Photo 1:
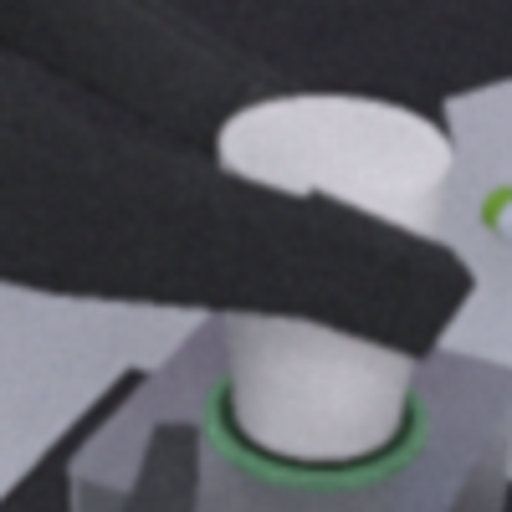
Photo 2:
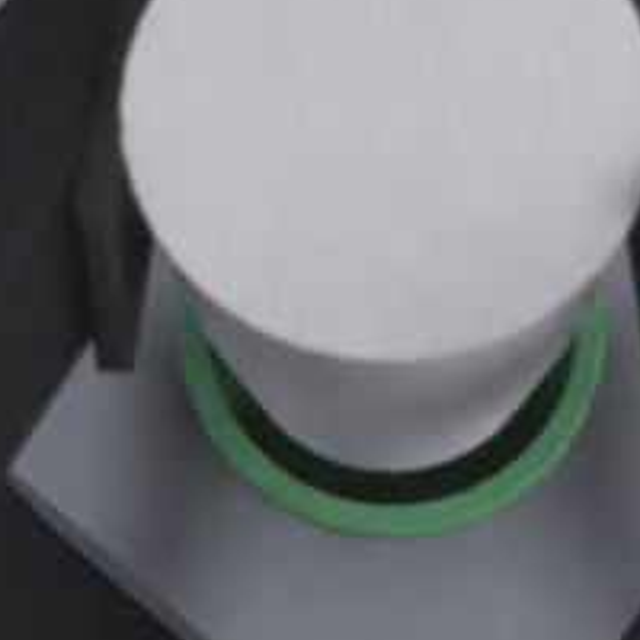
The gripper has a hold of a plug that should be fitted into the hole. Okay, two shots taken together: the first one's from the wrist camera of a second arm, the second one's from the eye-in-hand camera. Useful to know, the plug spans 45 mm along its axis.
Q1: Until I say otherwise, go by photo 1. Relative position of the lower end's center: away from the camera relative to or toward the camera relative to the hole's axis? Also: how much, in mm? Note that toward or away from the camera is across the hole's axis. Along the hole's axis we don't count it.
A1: 0 mm

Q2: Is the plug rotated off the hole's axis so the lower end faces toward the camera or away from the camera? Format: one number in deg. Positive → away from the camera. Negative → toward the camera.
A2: 0

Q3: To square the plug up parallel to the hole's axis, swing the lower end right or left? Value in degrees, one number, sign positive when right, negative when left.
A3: 0
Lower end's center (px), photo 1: (317,409)
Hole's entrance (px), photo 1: (316,410)
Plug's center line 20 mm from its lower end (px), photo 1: (325,299)
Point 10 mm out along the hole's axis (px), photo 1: (320,357)
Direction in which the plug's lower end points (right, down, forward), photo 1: [-0.06, 0.80, 0.60]
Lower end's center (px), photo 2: (390,314)
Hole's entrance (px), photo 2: (392,316)
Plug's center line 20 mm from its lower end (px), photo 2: (390,234)
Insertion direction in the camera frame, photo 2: [0.00, 0.44, 0.90]
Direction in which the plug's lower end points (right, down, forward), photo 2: [0.00, 0.44, 0.90]
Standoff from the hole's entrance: 0 mm
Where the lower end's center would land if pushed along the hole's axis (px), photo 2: (390,315)
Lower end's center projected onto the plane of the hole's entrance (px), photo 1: (317,410)
